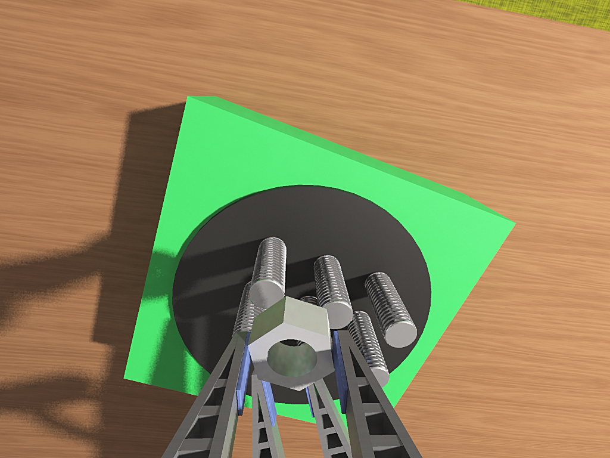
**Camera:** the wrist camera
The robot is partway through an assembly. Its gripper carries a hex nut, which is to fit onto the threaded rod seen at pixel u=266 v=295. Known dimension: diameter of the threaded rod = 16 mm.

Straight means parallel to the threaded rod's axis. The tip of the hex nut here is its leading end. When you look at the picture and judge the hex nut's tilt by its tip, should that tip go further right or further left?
The tip should go further left.

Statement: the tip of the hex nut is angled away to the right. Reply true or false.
true

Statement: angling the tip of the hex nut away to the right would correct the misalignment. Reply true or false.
false

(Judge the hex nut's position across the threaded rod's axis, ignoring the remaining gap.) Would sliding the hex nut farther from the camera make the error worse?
No

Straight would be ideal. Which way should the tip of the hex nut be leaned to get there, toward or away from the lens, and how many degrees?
Away from the lens, 2.4°

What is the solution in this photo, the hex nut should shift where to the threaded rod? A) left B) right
A

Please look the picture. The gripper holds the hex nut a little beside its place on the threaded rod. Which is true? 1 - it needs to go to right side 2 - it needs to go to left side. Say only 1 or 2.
2

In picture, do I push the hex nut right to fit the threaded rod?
No
